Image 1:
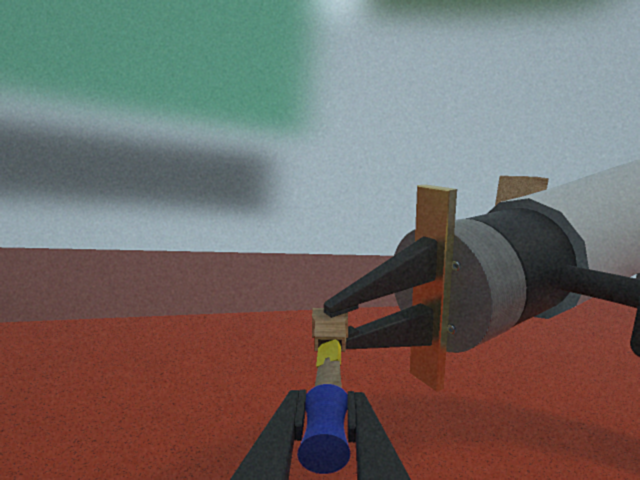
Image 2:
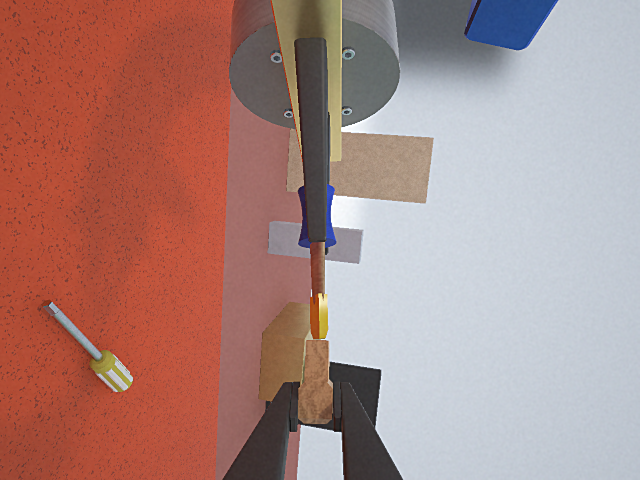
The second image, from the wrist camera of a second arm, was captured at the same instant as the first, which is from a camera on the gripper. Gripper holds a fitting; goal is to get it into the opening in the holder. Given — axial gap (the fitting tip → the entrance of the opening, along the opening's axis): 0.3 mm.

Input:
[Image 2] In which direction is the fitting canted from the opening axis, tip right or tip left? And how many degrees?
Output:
2.8 degrees right
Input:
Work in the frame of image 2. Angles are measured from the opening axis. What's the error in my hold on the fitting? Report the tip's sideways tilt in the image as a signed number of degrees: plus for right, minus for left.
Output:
2.8°
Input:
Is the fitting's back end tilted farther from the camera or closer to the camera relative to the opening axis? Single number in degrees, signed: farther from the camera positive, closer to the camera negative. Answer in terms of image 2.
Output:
1.8
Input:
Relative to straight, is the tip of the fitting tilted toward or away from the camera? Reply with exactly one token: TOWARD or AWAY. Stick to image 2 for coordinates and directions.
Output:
TOWARD
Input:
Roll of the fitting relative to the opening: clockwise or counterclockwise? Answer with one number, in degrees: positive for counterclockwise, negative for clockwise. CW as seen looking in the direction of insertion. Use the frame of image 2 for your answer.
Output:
24.3
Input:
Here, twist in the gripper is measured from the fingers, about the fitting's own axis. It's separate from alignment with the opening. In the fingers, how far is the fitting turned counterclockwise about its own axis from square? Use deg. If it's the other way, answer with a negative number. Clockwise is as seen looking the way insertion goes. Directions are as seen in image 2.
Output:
24.3
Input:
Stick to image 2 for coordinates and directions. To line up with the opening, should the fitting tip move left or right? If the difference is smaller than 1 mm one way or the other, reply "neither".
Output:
neither
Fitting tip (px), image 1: x=329, y=343
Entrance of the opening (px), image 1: x=329, y=344
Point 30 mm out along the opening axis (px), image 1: x=329, y=392
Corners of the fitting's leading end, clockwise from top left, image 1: x=322, y=344, x=335, y=339, x=337, y=343, x=324, y=348
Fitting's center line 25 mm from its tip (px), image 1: x=327, y=386
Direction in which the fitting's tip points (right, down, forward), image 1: [0.04, -0.30, 0.95]
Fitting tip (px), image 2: x=319, y=339
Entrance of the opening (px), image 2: x=318, y=340
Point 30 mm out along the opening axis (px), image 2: x=320, y=250
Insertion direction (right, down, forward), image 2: [-0.02, 0.97, -0.25]
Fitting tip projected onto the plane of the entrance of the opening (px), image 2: x=319, y=340
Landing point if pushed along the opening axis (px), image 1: x=329, y=343
